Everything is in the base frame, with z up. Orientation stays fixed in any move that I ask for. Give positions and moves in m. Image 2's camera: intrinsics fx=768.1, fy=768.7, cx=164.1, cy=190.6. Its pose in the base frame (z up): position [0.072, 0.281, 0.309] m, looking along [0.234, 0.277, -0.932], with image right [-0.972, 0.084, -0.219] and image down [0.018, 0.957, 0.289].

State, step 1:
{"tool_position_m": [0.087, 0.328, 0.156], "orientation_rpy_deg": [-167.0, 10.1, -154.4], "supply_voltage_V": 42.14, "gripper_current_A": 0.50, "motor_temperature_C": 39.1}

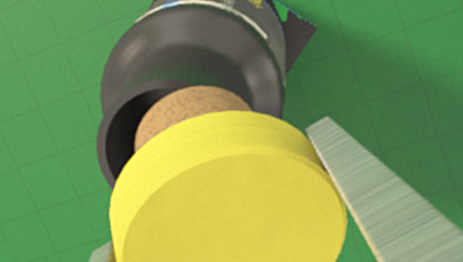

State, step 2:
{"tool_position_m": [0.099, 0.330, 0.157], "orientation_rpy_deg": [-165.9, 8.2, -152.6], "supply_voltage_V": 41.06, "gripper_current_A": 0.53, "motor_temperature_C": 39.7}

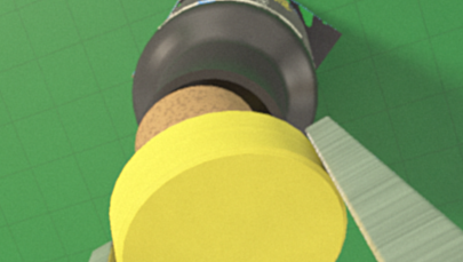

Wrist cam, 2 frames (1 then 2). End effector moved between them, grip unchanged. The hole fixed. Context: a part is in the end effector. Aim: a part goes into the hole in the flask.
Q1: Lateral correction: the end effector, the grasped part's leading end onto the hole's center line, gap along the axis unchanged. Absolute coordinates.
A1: [0.097, 0.335, 0.157]
